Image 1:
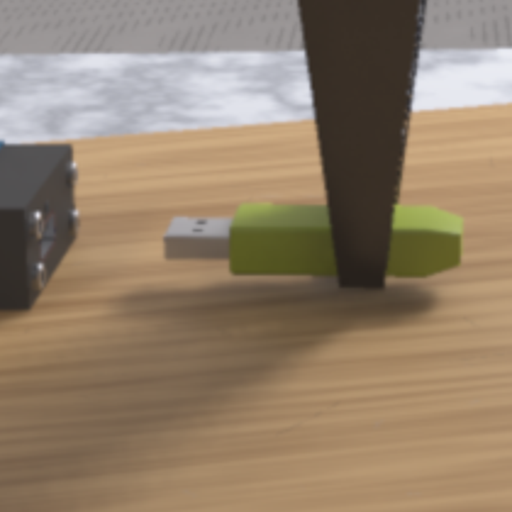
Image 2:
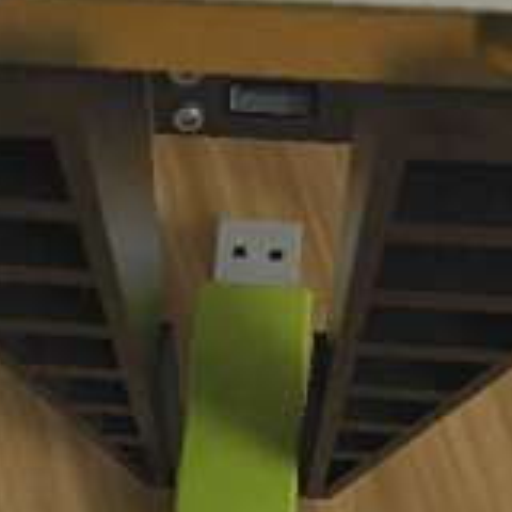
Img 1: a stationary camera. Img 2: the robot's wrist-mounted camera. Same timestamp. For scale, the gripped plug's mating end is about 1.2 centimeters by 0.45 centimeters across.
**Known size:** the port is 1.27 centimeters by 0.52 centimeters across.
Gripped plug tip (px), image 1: (168, 238)
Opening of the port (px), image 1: (47, 236)
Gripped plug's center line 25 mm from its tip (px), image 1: (306, 239)
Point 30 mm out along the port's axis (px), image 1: (209, 237)
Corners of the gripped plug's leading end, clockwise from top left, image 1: (173, 217), (173, 240), (164, 259), (163, 235)
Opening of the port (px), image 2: (271, 99)
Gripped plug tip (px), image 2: (260, 229)
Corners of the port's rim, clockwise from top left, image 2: (230, 84), (314, 88), (312, 114), (230, 110)
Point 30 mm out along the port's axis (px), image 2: (256, 273)
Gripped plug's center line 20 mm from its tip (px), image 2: (249, 351)
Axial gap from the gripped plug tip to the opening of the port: 22.5 mm
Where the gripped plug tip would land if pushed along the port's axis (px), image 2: (272, 100)
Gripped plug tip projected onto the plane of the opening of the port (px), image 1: (47, 236)

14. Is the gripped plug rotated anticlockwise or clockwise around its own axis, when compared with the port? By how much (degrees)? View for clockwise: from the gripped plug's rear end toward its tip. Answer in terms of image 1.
0°

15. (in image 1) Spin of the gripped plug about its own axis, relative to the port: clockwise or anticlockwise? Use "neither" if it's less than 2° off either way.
neither

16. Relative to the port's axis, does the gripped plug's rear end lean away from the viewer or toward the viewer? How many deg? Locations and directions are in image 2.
0°
